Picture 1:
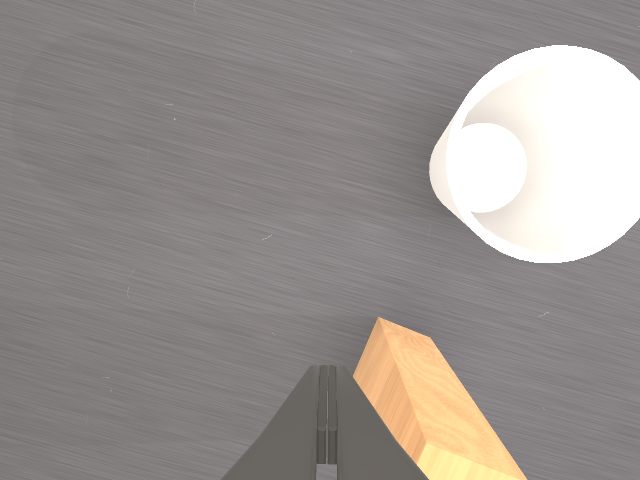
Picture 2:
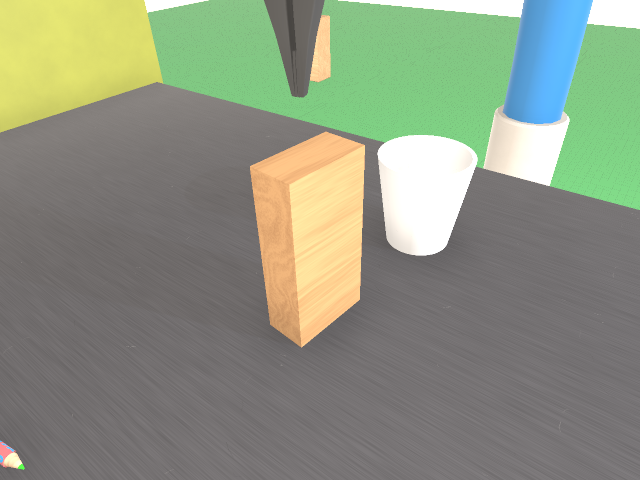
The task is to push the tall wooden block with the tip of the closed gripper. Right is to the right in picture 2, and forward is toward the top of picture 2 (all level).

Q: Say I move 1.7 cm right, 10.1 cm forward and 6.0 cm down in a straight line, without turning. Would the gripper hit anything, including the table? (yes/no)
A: no
